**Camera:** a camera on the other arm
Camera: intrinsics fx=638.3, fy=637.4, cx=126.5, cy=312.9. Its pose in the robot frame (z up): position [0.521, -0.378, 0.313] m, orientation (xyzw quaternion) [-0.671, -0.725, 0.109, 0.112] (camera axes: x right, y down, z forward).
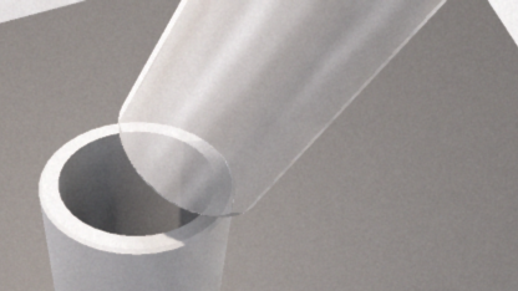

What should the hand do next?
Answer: Tilt the held tube's back end 26° left and 5° farther from the camera, pivoting on its tip. Move the held tube 6.0 mm left and 1.7 mm farther from the camera. Then push it straight in.
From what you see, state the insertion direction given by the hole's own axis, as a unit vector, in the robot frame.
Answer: [0.33, 0.06, -0.94]
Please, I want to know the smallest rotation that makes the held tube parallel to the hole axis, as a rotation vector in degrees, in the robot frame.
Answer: [24, -4, 8]
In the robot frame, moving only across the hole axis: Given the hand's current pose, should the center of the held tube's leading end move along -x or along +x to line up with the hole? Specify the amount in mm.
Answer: -x, 1.5 mm
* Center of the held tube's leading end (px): (189, 155)
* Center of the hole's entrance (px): (136, 179)
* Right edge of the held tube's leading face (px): (251, 179)
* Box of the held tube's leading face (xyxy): [122, 100, 251, 215]
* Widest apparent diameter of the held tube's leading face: 146 px
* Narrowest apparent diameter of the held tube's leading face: 91 px
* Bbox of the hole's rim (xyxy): [57, 131, 215, 235]
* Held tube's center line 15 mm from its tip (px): (267, 49)
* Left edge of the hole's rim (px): (58, 178)
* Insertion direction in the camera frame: [0.02, 0.61, 0.79]
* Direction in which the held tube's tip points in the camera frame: [-0.41, 0.47, 0.78]
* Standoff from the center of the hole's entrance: 5.2 mm
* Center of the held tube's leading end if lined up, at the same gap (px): (136, 144)
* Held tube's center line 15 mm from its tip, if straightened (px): (198, 25)
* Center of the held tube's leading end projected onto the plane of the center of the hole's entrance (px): (186, 190)
